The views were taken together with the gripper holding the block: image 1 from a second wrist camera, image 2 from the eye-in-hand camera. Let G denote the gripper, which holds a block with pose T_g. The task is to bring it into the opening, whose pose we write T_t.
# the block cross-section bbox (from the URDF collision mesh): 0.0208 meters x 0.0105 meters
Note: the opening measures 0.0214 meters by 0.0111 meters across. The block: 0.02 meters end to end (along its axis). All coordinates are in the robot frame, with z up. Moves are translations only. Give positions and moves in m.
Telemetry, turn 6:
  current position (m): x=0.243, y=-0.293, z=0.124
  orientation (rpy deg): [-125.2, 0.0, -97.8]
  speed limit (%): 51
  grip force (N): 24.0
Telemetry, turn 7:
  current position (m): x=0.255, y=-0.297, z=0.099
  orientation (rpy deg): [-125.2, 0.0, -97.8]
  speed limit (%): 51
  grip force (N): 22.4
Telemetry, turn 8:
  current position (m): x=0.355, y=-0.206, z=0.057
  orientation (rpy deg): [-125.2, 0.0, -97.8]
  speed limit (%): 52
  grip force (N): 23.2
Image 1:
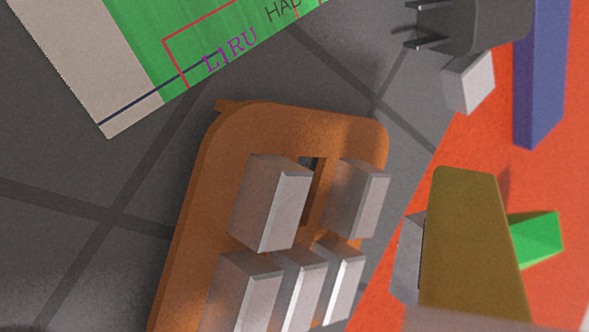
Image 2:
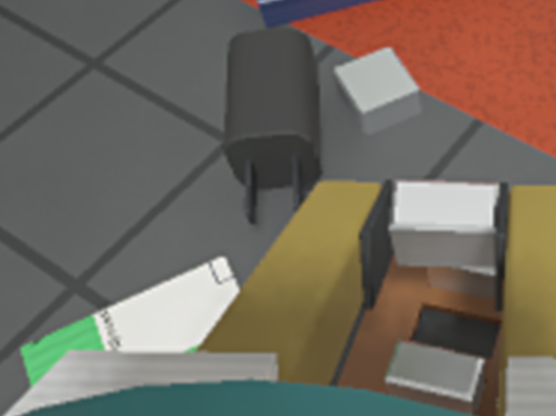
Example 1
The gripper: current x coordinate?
0.355
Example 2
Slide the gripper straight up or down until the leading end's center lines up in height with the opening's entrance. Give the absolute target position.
x=0.355, y=-0.206, z=0.018
